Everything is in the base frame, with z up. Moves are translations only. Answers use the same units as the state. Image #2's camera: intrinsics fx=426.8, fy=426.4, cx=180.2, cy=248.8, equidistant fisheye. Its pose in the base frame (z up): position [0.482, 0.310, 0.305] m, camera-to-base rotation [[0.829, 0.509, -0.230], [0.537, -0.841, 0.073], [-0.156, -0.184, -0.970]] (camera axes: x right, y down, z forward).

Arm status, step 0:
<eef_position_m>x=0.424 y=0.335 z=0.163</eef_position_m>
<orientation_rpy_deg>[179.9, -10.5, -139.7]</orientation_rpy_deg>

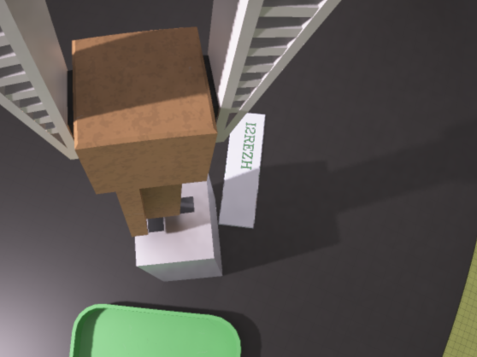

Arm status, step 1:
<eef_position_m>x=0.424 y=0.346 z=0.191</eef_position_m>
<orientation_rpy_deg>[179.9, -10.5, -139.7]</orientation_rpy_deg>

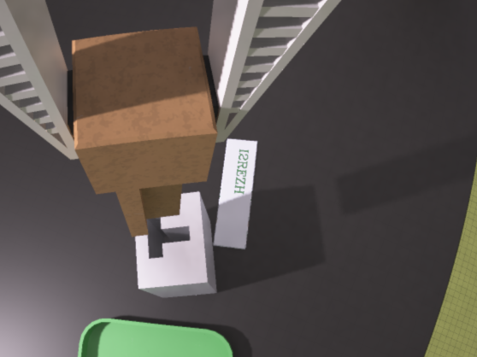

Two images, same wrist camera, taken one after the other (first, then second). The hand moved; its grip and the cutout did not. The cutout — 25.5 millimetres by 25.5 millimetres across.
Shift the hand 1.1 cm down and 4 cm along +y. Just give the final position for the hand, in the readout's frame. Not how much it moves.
x=0.424 y=0.386 z=0.180

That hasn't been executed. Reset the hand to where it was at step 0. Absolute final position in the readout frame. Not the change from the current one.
x=0.424 y=0.335 z=0.163
